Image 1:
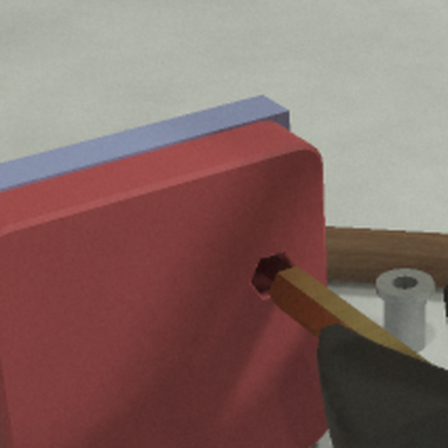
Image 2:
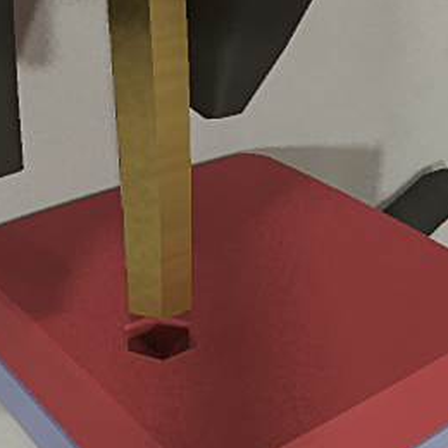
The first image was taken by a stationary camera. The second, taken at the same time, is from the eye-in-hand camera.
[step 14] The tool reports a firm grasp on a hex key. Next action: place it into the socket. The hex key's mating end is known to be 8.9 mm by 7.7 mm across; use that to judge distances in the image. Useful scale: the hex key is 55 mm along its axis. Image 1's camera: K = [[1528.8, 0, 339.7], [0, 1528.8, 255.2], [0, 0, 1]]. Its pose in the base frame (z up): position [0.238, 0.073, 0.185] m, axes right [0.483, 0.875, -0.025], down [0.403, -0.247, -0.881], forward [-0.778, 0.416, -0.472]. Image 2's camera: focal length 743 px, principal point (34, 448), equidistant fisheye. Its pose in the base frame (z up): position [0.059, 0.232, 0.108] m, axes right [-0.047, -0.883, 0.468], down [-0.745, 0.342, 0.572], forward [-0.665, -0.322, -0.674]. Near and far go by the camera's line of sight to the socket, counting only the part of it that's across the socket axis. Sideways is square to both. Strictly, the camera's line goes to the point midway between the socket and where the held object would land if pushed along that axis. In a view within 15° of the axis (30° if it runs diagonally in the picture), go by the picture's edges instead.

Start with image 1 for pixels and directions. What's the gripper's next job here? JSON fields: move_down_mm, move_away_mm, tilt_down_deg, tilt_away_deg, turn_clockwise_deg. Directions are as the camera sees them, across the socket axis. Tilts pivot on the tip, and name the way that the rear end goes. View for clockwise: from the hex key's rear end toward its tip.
{"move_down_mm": 0.0, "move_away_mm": 0.0, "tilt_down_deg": 0, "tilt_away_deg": 0, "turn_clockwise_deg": 0}
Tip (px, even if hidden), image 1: (286, 286)
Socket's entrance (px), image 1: (273, 275)
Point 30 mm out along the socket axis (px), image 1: (360, 342)
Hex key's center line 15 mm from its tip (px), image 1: (330, 318)
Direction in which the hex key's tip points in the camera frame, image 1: [-0.55, -0.38, 0.74]
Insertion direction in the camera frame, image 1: [-0.54, -0.38, 0.75]
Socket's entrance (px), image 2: (158, 336)
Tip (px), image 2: (158, 304)
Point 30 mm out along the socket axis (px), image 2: (153, 113)
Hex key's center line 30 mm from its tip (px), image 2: (149, 70)
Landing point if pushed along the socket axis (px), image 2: (158, 336)
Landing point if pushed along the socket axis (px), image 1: (273, 275)
